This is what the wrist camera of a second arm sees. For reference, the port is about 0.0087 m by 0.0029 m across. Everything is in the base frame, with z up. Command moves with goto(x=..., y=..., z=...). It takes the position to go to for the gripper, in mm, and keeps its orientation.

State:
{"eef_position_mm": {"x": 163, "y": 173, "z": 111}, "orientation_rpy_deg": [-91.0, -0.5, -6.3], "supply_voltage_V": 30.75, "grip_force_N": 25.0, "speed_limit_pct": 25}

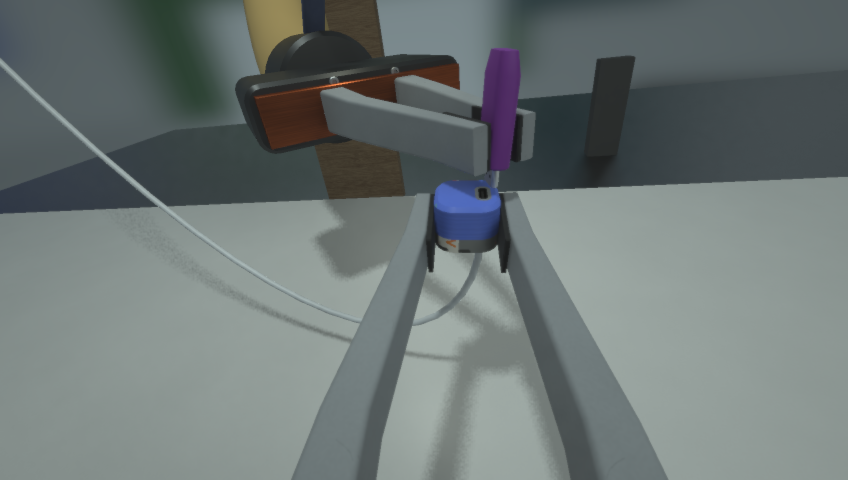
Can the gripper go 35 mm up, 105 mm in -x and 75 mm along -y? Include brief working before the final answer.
Now at {"x": 163, "y": 173, "z": 111}
Move by {"x": -105, "y": -75, "z": 35}
x: 163 - 105 = 58
y: 173 - 75 = 98
z: 111 + 35 = 146
Answer: goto(x=58, y=98, z=146)
